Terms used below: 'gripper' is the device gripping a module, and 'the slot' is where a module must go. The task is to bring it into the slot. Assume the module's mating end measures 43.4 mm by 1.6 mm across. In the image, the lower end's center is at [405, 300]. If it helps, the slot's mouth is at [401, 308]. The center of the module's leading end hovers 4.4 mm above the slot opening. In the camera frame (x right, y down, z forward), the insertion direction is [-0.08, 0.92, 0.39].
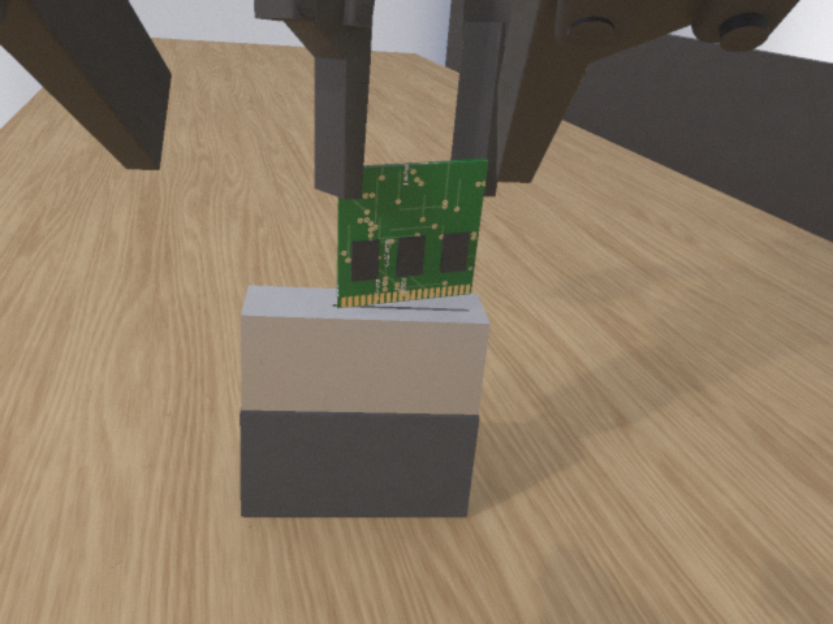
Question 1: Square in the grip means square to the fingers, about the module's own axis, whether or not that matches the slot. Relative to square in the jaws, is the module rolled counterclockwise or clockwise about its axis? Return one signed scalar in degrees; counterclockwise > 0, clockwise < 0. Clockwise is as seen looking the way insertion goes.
-16
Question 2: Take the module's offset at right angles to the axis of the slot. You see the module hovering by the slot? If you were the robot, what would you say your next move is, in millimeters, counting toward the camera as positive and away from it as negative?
-3.9 mm
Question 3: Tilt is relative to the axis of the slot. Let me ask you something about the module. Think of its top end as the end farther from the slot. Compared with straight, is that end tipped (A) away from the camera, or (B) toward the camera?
B
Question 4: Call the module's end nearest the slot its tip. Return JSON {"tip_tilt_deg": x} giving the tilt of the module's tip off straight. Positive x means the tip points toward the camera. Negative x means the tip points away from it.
{"tip_tilt_deg": -11}
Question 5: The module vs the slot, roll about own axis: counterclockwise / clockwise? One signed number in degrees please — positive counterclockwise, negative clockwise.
12
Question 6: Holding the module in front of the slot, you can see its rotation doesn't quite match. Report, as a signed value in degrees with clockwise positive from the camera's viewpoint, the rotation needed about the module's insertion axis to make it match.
+12 degrees
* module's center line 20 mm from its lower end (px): [409, 244]
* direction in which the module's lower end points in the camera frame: [-0.07, 0.82, 0.57]
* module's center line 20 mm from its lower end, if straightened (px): [410, 239]
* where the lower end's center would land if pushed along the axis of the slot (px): [404, 313]
